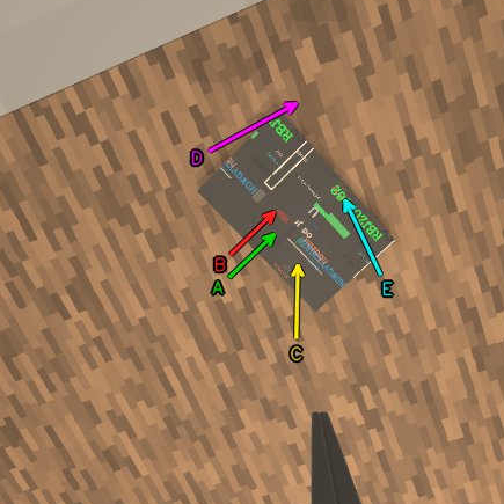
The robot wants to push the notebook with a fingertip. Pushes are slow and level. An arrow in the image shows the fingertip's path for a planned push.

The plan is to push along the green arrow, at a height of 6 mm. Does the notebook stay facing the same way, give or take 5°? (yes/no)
yes
